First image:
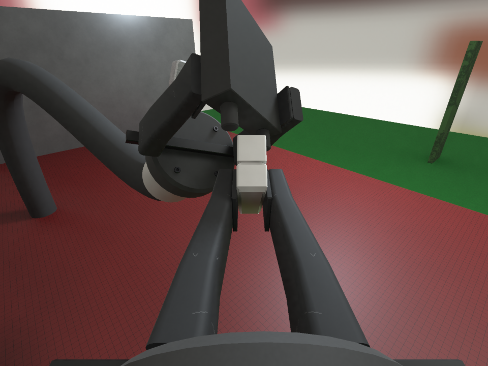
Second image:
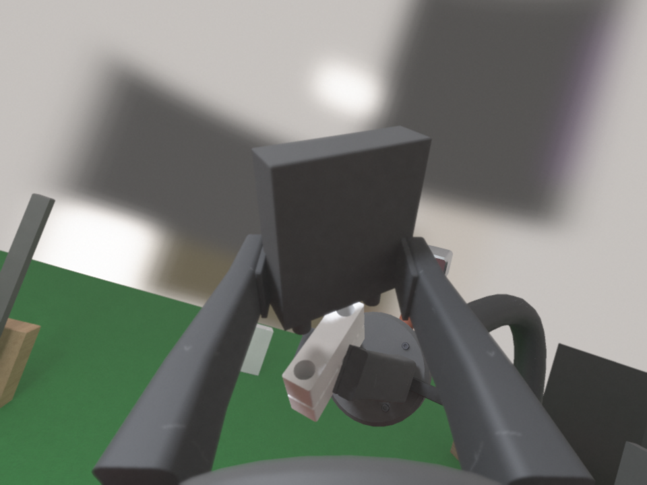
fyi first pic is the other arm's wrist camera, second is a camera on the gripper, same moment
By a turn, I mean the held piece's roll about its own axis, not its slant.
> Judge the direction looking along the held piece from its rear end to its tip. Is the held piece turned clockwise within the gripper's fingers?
No

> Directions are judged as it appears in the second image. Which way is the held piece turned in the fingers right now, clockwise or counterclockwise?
Counterclockwise
